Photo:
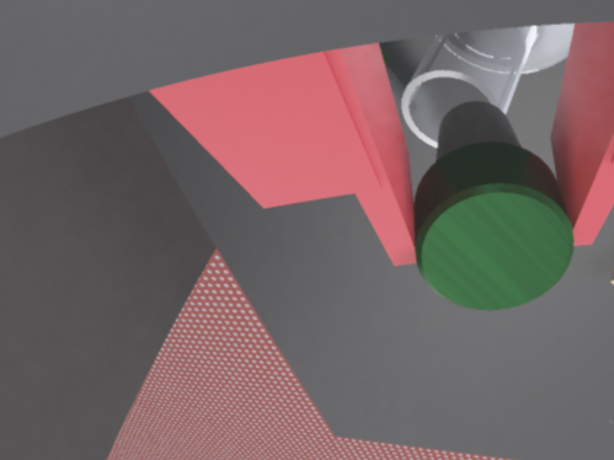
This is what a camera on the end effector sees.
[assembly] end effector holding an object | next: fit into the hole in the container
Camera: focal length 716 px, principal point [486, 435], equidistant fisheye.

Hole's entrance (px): [451, 113]
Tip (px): [474, 132]
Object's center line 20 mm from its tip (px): [483, 182]
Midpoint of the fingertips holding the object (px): [486, 199]
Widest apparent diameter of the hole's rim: 88 px
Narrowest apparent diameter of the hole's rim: 67 px
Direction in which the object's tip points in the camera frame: [-0.09, -0.78, 0.61]
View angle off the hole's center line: 39°
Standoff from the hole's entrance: 6.7 mm
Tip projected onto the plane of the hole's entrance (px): [482, 114]
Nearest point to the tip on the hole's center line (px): [442, 131]
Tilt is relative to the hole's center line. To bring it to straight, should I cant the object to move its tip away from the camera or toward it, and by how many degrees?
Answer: Tip toward the camera, 16°
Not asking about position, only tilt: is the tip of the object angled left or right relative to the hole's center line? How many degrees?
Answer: 14° left
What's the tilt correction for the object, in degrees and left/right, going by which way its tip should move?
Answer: 14° right
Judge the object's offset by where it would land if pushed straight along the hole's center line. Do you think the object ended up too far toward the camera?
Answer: Yes
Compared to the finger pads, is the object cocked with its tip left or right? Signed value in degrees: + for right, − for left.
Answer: 0
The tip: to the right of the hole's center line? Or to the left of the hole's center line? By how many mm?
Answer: 6.2 mm right
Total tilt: 21°
